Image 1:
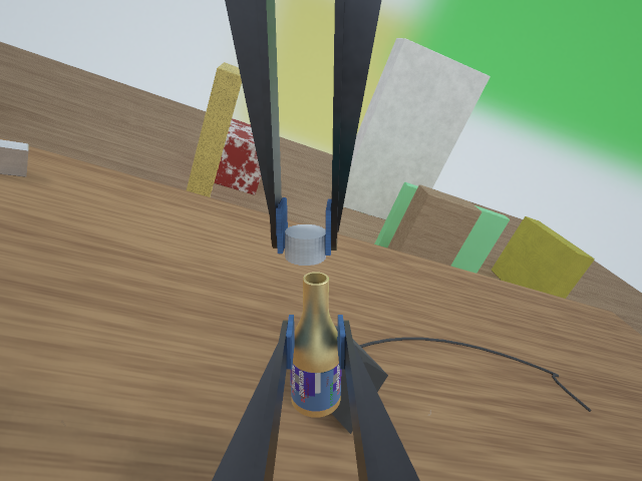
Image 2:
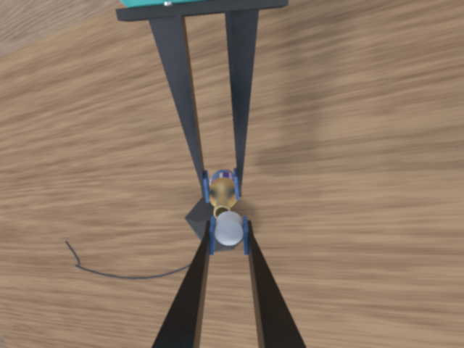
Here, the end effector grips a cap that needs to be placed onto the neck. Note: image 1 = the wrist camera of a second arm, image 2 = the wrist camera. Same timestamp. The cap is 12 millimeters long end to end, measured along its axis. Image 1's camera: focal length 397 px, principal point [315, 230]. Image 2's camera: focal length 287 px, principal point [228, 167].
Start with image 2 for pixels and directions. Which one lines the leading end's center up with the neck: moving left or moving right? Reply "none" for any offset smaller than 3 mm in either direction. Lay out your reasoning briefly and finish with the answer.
Leading end at [229, 223], neck at [222, 213]
Gap along the axis ≈ 8.9 mm
Pushed straight on, it lands at [229, 217]
Its miss has a component of 7.1 px right
Scale that way ≈ 1.47 px/mm
Offset = 7.1 / 1.47 = 4.8 mm
Answer: Left
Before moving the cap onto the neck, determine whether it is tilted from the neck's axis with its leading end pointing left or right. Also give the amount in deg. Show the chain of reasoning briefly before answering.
Leading end at [229, 223]
10 mm back along its center line: [228, 231]
If it were straight, that would be at [229, 230]
The difference has a component of 0.3 px left
At about 1.61 px/mm, that's 0.3 / 1.61 = 0.2 mm
Its tail end leans asin(0.2 / 10) = 1° that way, so its leading end points right
Answer: Right, 1 degree
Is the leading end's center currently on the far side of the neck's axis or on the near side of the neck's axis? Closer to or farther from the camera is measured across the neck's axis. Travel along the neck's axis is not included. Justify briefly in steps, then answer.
Image 2: leading end at [229, 223], neck at [222, 213]
Image 1: leading end at [305, 256], neck at [315, 278]
Let g be the gap along the axis, d the offset away from image 2's camera, and s the offset to the right in image 2
s ≈ 4.8 mm
In image 2 it looks 6.0 mm out along the axis: 0.43 g + 0.9 d - 0.03 s = 6.0
In image 1 it looks 9.2 mm out along the axis: 0.87 g + 0.49 d + 0.05 s = 9.2
Solving: g = 8.8 mm, d = 2.6 mm
Answer: Far side
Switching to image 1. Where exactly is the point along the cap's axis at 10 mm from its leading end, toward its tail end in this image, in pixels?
[305, 235]
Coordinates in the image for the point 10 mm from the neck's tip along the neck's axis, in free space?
[315, 257]
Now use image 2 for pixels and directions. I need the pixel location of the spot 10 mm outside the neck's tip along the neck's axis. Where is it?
[221, 220]
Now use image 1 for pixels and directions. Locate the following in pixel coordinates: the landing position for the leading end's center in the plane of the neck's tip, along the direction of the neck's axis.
[305, 274]
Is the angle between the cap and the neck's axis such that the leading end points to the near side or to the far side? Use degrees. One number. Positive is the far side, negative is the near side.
-2
